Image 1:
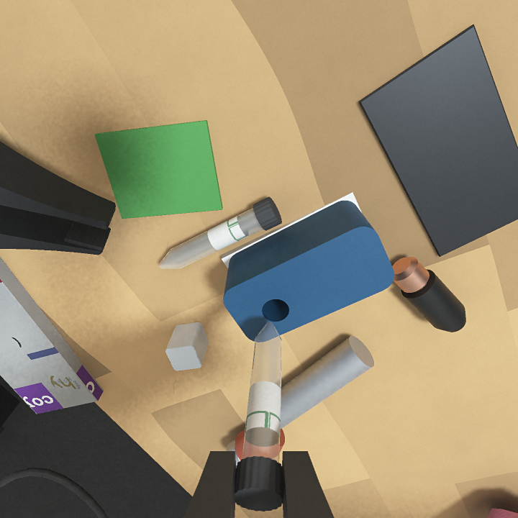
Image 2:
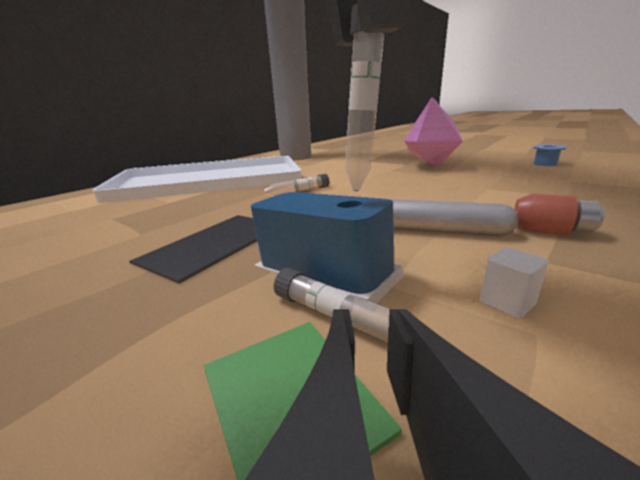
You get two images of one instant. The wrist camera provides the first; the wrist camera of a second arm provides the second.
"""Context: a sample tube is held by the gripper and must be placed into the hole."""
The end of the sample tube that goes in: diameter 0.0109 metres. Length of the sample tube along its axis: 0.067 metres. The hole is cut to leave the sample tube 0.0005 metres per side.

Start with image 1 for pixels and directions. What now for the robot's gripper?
Tilt the sample tube's rear end 5° right and 7° towards the camera, pivoting on its tip. Shift the sample tube 2.9 mm right and 2.3 mm towards the camera. Then slide it straight in.
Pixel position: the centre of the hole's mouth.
(275, 310)
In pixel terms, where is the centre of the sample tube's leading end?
(269, 324)
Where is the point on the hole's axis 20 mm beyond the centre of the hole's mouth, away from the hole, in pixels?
(277, 340)
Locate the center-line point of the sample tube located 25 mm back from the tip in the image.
(266, 372)
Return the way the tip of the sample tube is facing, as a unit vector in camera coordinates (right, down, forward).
[0.07, -0.56, 0.83]
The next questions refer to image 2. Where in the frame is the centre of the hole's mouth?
(349, 204)
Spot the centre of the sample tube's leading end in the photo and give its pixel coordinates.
(356, 190)
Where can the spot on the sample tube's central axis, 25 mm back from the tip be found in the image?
(361, 130)
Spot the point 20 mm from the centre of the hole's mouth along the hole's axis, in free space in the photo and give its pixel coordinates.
(345, 159)
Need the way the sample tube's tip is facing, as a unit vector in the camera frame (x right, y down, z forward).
[-0.04, 0.92, 0.39]
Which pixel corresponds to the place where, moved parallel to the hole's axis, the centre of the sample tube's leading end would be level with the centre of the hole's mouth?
(357, 204)
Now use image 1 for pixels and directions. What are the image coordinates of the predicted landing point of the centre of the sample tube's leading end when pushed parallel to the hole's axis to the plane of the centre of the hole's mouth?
(269, 315)
